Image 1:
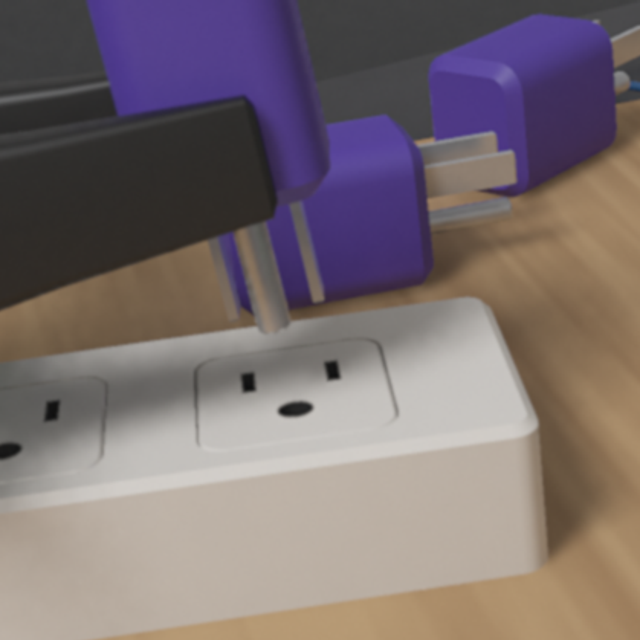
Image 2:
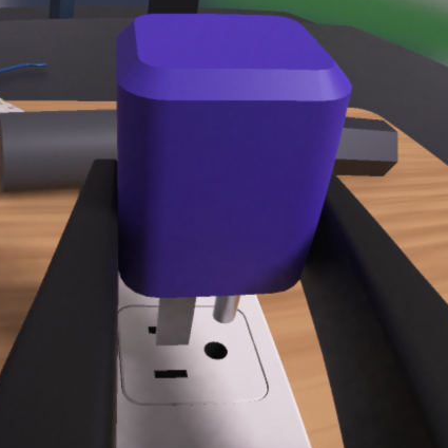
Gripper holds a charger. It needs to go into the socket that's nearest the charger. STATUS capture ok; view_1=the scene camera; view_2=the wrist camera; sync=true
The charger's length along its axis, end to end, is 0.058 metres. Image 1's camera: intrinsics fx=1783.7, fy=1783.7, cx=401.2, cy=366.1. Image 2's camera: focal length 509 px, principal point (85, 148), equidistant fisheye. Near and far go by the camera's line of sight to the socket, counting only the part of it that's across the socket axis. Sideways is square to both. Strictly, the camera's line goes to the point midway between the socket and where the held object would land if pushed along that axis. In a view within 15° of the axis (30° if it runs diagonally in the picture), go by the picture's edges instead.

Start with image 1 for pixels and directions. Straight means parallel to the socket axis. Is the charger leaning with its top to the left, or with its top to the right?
Top to the left
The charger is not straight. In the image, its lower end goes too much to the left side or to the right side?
right
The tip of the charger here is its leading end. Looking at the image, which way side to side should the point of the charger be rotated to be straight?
Left
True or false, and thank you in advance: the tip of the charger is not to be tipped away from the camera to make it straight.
False
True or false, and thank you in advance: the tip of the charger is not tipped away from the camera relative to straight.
True
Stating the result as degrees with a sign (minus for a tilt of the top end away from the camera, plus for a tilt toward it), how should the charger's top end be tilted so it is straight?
+7°
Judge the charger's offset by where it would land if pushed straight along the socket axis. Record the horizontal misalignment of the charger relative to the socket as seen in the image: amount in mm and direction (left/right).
0.8 mm left
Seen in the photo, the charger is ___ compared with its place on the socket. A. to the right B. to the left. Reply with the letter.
B
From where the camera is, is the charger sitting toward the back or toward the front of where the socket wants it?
back
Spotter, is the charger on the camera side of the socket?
No
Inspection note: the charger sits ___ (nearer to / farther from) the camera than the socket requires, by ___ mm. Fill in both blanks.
Farther from, 1.5 mm
